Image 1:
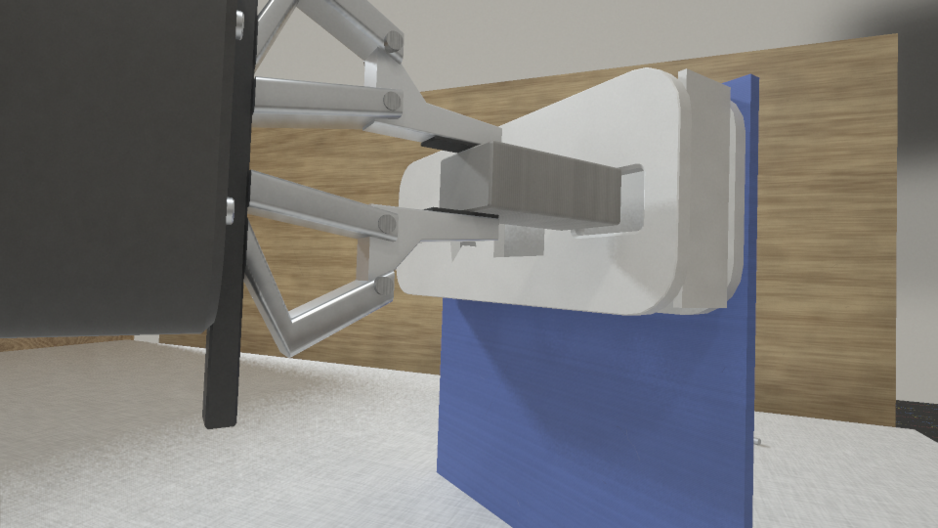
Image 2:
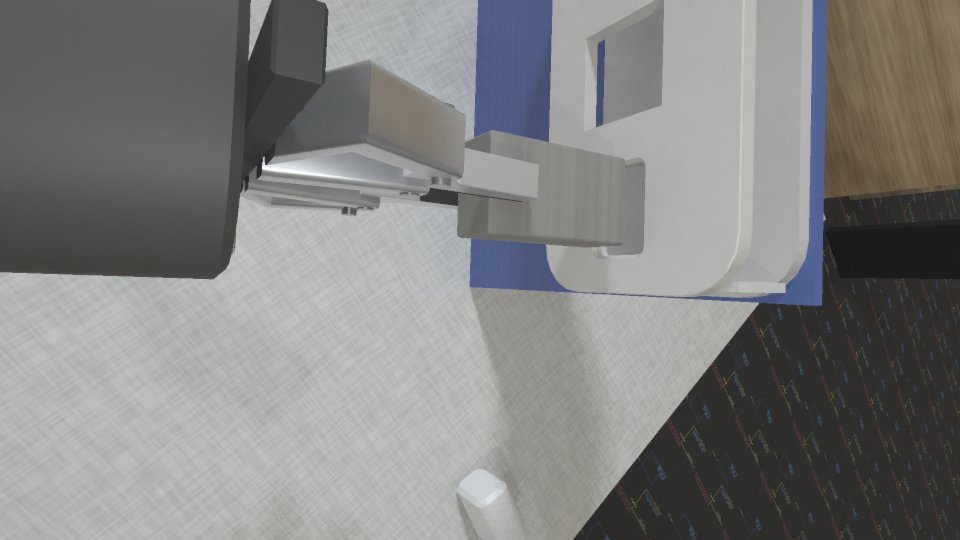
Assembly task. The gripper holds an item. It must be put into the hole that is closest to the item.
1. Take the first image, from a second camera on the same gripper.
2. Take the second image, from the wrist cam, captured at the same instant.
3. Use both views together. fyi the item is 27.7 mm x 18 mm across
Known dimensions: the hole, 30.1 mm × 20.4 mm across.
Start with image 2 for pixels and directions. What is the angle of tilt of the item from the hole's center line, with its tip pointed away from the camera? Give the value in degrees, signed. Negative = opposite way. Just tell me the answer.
0
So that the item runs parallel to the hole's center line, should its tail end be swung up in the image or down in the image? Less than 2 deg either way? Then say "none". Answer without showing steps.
none
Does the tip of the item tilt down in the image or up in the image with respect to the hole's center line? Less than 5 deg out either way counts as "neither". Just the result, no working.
neither
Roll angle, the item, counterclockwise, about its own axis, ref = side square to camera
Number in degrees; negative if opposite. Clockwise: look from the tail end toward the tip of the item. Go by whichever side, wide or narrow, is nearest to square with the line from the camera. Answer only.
12
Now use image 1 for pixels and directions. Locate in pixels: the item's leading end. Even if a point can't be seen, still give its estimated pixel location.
[589, 201]
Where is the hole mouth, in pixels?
[604, 203]
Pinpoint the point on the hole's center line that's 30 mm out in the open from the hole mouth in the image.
[537, 192]
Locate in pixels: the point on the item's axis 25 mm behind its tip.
[532, 192]
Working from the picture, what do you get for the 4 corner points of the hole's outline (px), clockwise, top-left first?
[574, 180], [642, 166], [640, 230], [572, 235]
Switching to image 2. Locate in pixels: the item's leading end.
[604, 204]
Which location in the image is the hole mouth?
[617, 210]
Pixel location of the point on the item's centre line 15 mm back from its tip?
[570, 199]
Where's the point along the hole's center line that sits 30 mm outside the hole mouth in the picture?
[547, 200]
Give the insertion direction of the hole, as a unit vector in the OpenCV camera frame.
[0.85, 0.03, 0.52]
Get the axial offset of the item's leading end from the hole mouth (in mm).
6.1
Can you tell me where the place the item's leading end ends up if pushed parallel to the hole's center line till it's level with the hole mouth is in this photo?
[617, 206]
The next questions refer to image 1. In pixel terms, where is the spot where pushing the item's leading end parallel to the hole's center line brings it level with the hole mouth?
[602, 203]
